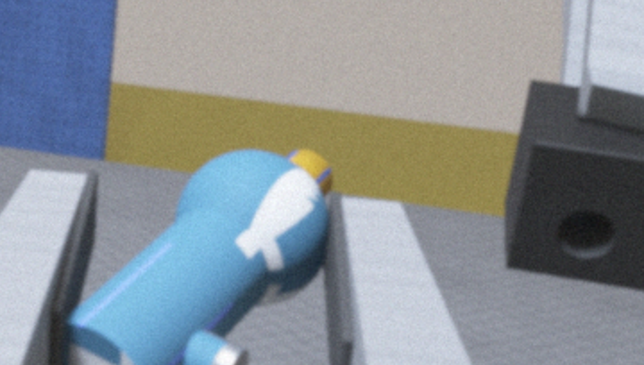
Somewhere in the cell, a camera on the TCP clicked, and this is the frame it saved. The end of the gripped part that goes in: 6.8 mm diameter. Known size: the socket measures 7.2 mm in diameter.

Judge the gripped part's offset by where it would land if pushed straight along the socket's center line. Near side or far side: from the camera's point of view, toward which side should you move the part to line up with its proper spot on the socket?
Far side
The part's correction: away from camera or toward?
Away from the camera.
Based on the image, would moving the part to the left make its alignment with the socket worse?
Yes
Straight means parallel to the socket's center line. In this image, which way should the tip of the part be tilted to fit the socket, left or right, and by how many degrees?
Left, 22 degrees
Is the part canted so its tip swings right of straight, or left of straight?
Right
